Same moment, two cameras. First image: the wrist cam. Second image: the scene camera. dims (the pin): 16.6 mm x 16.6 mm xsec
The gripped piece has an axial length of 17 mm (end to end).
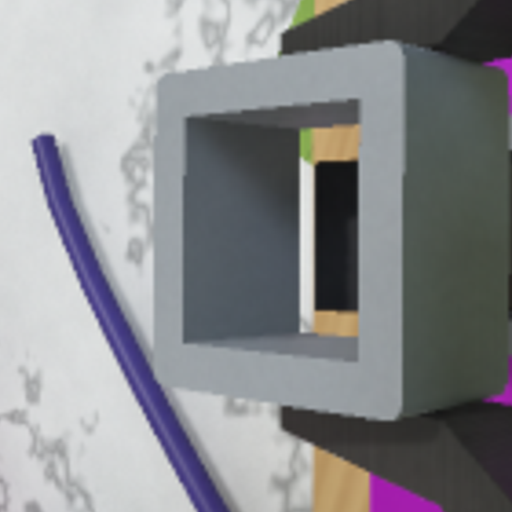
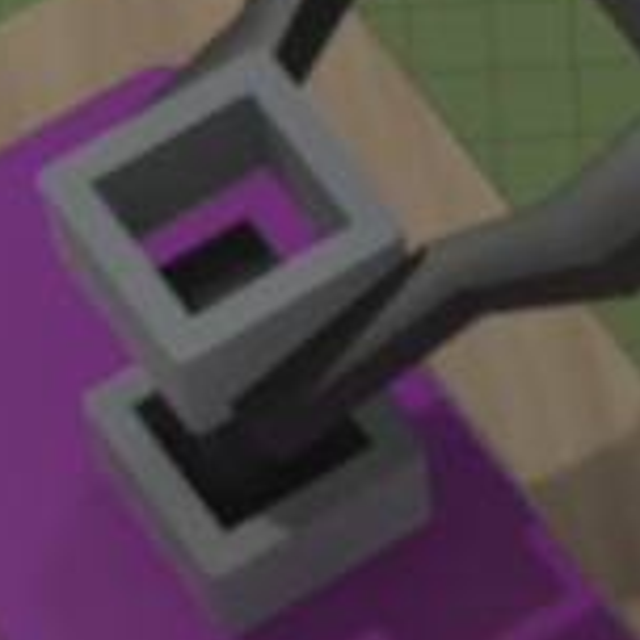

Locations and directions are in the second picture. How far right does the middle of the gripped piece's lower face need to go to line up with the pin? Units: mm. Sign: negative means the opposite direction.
-1.8
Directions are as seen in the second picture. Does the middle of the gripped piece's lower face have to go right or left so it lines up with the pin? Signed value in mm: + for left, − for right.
1.8
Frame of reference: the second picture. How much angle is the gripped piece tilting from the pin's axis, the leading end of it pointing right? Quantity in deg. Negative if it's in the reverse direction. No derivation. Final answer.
0
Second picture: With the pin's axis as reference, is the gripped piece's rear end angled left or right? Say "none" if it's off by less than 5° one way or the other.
none
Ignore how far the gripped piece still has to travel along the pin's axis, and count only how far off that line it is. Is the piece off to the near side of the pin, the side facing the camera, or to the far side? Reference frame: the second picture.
far
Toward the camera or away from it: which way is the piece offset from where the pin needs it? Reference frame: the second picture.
Away
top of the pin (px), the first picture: (373, 236)
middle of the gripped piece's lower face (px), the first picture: (379, 231)
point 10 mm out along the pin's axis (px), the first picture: (311, 236)
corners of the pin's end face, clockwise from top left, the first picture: (315, 161), (437, 155), (437, 318), (315, 310)
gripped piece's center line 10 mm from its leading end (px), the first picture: (315, 230)
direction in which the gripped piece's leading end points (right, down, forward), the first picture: [0.63, 0.01, 0.78]
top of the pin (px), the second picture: (225, 297)
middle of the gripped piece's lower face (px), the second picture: (237, 277)
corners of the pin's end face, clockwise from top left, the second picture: (130, 282), (247, 215), (321, 312), (204, 380)
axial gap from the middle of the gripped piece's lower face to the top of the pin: 1.7 mm
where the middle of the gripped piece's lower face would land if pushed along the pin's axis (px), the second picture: (238, 285)
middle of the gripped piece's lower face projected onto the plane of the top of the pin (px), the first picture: (389, 231)
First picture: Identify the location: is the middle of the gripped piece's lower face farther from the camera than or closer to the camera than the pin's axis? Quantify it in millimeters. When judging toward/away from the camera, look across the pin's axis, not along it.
2.2 mm closer
